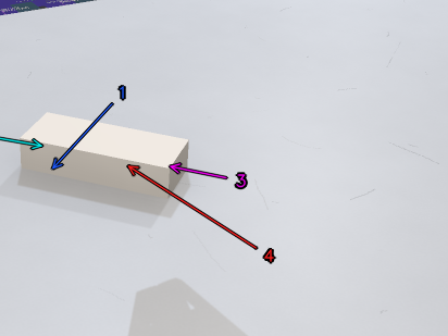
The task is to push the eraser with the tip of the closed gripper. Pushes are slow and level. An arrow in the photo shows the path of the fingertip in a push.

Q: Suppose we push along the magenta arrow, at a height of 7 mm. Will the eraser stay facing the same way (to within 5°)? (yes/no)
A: yes
